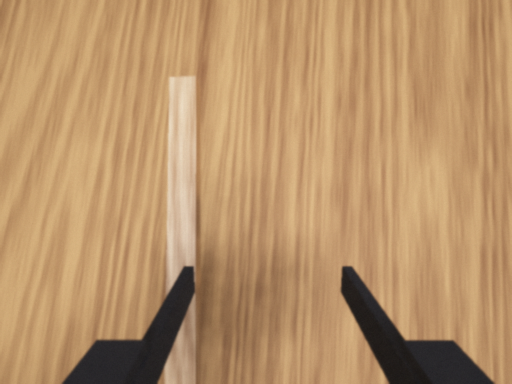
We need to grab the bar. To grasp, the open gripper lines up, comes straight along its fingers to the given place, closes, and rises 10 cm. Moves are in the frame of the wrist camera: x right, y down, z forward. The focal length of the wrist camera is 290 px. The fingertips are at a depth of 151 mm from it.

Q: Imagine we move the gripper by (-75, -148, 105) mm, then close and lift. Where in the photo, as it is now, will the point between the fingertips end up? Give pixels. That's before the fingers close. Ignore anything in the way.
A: (177, 75)

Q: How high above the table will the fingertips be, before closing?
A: 31 mm

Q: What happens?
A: The fingers miss it, and close on air.
